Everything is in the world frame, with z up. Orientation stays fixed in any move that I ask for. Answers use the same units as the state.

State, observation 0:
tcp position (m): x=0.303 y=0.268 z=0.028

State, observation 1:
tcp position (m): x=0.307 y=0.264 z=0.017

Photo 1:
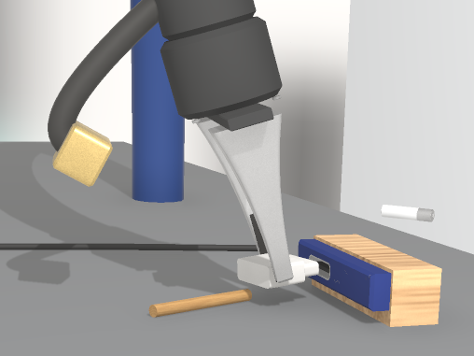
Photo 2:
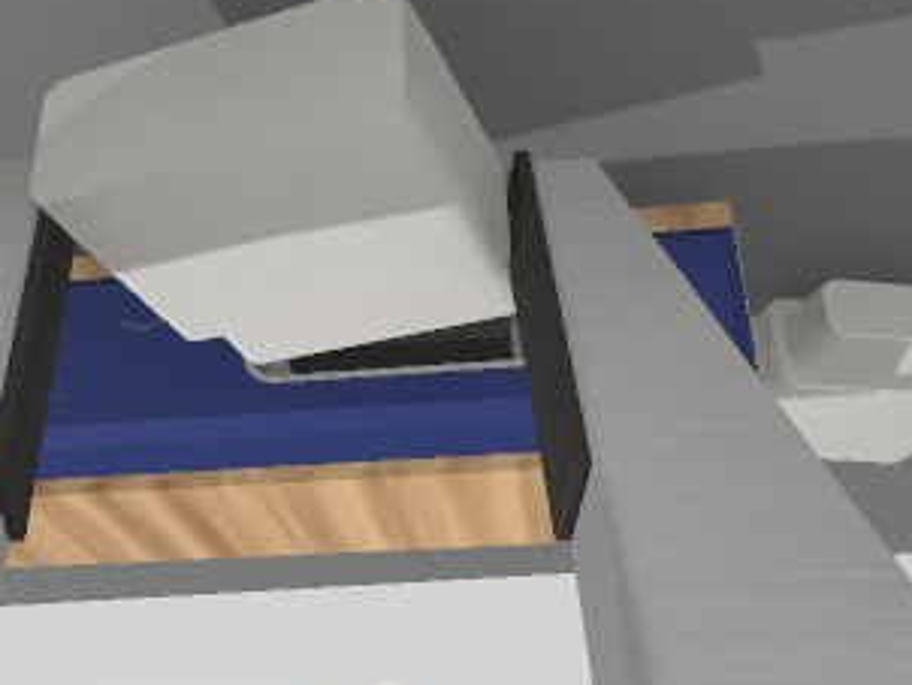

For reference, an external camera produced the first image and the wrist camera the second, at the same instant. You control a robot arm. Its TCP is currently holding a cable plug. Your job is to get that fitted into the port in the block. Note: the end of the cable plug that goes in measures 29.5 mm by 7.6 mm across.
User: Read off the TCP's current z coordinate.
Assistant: 0.017
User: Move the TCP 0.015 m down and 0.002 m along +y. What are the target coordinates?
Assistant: x=0.307 y=0.266 z=0.002
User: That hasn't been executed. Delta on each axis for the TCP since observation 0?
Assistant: x=0.004 y=-0.004 z=-0.011
